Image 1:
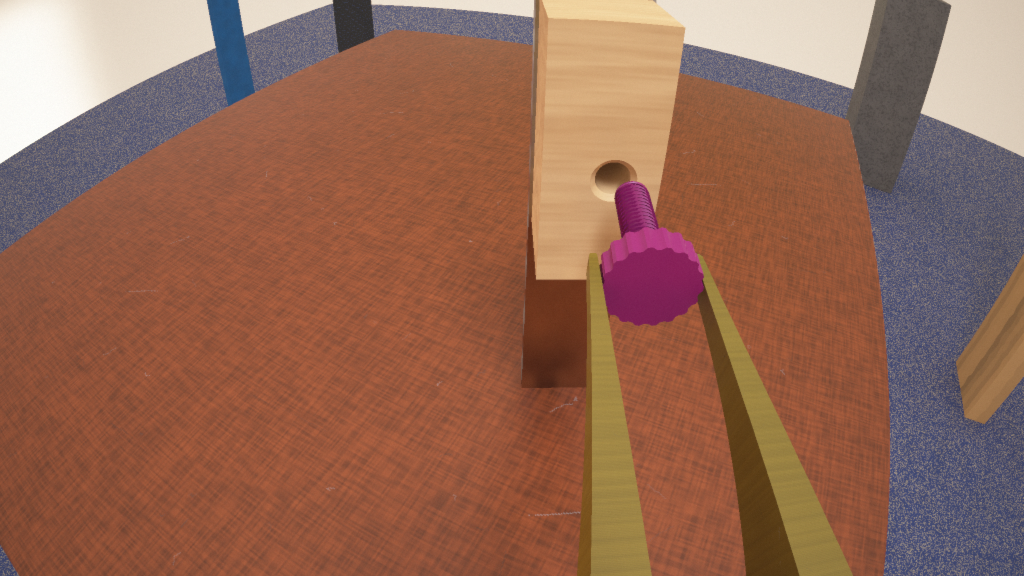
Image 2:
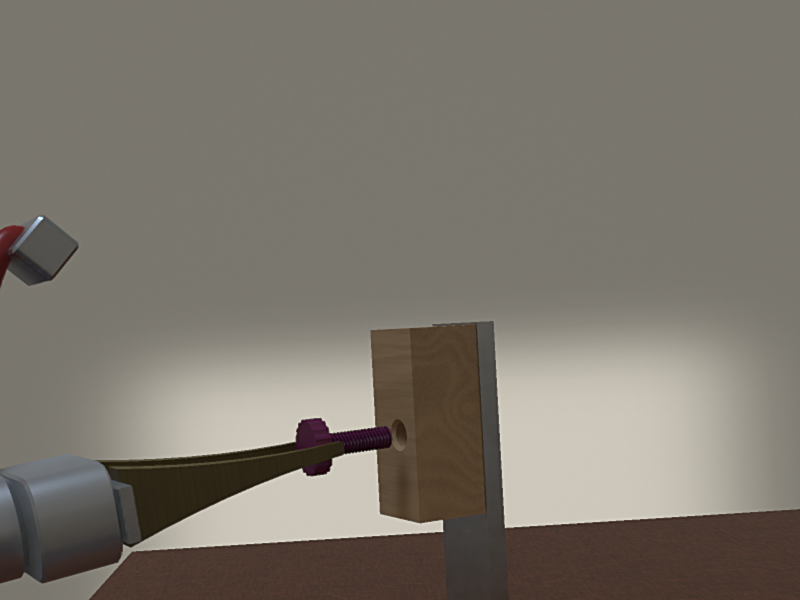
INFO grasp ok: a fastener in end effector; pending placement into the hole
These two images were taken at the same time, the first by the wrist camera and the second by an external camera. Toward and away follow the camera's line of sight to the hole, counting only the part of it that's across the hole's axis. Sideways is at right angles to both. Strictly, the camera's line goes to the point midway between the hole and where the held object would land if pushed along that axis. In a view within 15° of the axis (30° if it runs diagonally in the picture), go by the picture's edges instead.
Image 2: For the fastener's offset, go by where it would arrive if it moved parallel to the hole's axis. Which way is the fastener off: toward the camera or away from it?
Toward the camera, 4.4 mm.
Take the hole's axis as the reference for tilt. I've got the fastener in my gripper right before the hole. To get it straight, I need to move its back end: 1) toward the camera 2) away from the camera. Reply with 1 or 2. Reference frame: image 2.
1
